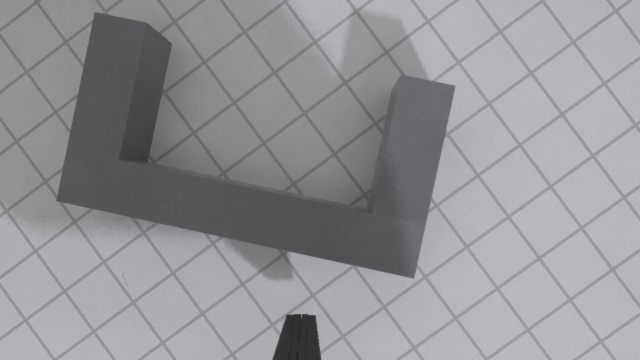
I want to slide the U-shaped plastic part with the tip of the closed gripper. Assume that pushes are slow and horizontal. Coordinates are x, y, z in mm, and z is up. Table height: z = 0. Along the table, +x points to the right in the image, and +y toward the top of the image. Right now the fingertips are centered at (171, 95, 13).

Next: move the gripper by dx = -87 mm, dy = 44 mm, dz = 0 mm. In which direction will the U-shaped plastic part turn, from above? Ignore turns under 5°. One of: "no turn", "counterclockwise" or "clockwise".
no turn

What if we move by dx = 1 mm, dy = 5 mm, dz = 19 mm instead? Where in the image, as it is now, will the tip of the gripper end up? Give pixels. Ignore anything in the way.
(299, 329)
